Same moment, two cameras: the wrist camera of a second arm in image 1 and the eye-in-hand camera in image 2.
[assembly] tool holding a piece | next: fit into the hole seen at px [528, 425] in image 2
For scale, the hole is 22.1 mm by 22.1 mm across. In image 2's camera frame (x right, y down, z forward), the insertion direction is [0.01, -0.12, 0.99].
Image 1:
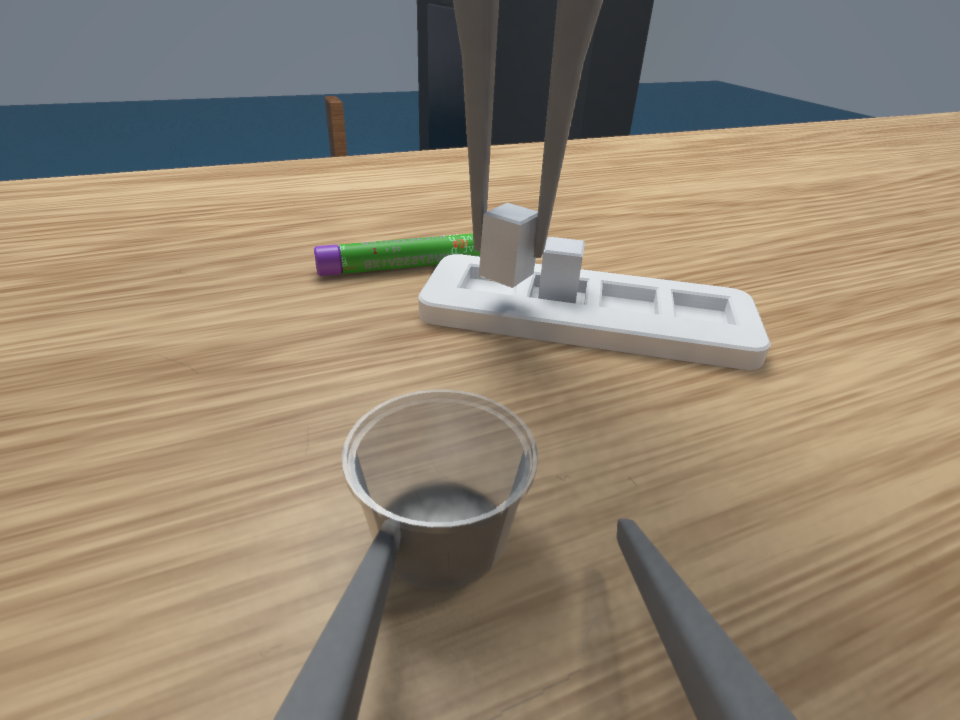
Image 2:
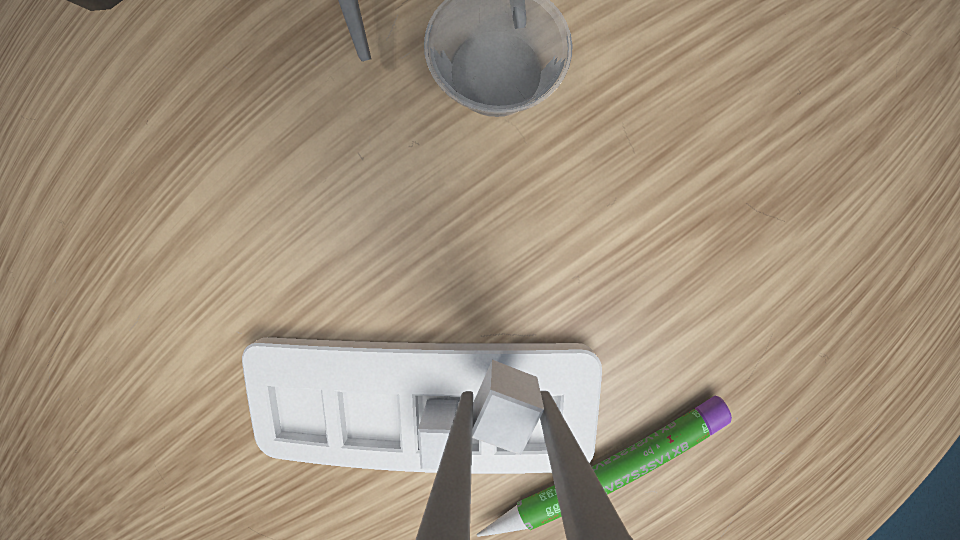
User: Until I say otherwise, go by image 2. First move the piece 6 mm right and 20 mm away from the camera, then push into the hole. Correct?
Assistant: Not yet. Turn the piece 22.0° counterclockwise, as seen from its tail end. Then make that move, and push it straight in.
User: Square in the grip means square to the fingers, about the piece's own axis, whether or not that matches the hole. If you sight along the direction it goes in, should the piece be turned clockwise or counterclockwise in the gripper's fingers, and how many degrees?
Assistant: Counterclockwise, 22.0 degrees
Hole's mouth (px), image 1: (490, 278)
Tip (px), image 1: (506, 276)
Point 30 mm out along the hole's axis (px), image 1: (494, 208)
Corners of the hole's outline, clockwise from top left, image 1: (470, 264), (521, 270), (512, 294), (458, 286)
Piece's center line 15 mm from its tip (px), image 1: (510, 238)
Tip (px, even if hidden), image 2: (505, 388)
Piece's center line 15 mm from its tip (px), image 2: (505, 408)
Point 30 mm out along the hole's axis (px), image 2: (537, 471)
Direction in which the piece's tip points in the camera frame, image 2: [0.04, -0.14, 0.99]
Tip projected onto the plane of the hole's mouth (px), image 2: (503, 375)
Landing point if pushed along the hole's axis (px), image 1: (504, 302)
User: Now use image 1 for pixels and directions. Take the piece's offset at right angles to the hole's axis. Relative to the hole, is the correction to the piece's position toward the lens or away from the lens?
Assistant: Away from the lens
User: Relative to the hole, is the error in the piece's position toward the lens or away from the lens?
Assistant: Toward the lens
